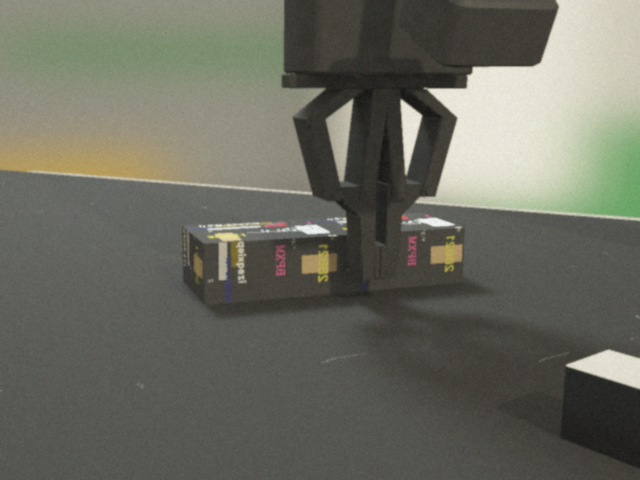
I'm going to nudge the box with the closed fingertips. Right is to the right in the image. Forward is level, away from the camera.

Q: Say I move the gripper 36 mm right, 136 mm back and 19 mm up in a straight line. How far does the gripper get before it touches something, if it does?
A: All the way
